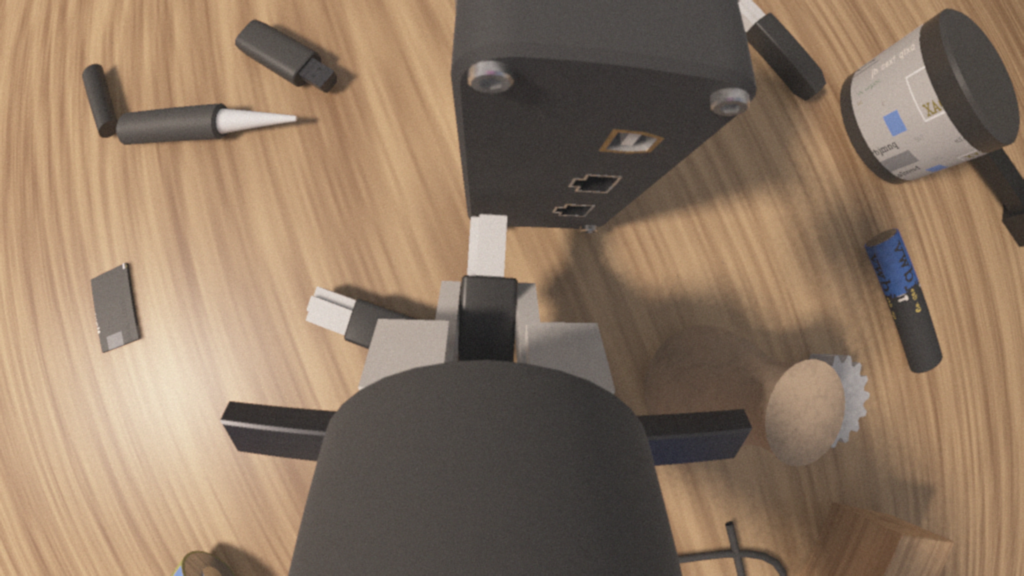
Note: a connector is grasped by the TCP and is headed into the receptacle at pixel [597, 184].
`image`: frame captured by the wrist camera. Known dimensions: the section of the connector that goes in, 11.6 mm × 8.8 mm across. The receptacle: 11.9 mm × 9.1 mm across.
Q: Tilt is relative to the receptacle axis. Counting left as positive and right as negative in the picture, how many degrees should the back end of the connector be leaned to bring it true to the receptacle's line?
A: -2°

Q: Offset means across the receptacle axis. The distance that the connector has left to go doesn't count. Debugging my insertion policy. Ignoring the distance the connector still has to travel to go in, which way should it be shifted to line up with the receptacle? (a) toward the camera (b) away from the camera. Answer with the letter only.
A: a

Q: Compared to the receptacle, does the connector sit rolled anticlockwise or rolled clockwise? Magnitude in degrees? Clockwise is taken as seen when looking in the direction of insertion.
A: Anticlockwise, 1°

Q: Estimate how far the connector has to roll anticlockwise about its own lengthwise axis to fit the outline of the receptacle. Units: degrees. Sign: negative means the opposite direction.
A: -1

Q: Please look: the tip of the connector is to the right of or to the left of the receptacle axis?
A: Left

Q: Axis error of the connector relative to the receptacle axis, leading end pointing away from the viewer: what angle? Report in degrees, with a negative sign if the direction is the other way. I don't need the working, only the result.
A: 0

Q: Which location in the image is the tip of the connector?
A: (493, 219)

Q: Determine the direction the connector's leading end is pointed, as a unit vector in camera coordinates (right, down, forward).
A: [0.05, -1.00, 0.07]

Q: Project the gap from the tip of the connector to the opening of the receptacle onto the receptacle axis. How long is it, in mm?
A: 5.7 mm

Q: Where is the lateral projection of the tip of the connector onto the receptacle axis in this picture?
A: (598, 208)

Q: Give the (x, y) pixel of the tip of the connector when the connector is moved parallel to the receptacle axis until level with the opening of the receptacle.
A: (493, 197)

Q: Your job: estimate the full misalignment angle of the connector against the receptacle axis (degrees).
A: 2°
